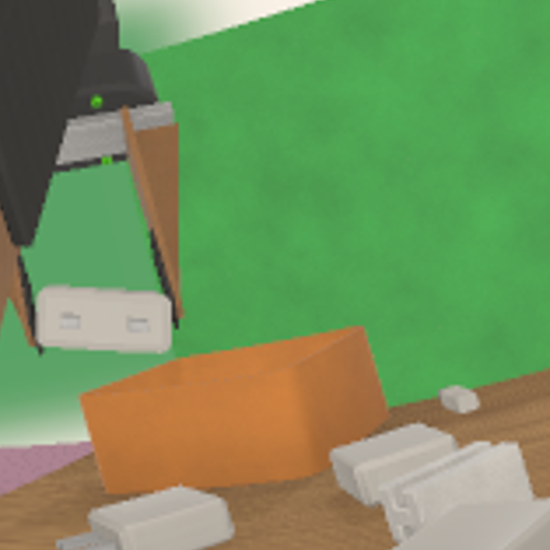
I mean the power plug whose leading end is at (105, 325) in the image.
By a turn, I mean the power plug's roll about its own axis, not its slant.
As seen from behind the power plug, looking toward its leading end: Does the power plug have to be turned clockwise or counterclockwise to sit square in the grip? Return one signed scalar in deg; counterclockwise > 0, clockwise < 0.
-15
